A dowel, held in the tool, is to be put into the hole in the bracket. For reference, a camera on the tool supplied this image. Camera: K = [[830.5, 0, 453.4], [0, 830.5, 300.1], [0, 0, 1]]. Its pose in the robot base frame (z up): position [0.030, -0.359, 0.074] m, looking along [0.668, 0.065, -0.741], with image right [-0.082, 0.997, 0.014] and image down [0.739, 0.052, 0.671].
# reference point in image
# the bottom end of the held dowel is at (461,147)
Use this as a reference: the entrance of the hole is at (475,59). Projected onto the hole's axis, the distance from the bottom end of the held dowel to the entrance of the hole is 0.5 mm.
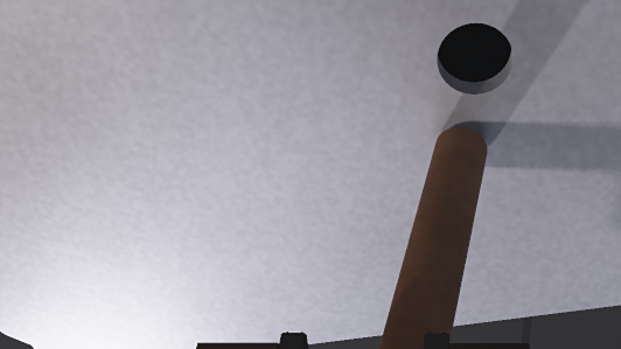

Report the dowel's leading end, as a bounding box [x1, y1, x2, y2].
[435, 124, 487, 168]

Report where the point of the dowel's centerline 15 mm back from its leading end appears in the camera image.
(436,255)

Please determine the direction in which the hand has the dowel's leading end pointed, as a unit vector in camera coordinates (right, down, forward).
[0.14, -0.71, 0.69]

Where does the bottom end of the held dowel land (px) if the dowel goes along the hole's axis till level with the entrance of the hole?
(461,144)

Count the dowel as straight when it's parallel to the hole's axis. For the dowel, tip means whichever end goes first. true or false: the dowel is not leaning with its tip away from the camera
true

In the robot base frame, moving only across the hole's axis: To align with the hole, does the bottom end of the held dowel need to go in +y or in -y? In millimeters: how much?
0.4 mm +y

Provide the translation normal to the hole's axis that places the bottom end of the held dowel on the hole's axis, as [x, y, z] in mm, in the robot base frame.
[-8.5, 0.4, 0.0]

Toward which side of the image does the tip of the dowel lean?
Right

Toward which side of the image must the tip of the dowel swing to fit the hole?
Left

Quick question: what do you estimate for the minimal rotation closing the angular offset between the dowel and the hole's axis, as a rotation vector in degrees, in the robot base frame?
[-9, -4, 0]

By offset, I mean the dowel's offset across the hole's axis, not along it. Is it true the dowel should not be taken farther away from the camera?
Yes

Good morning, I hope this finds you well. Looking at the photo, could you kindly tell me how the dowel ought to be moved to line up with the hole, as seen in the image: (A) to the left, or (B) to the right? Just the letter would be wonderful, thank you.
B

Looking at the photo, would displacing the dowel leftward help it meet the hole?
No

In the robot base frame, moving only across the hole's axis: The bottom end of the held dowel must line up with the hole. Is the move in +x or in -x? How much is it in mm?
8.5 mm -x
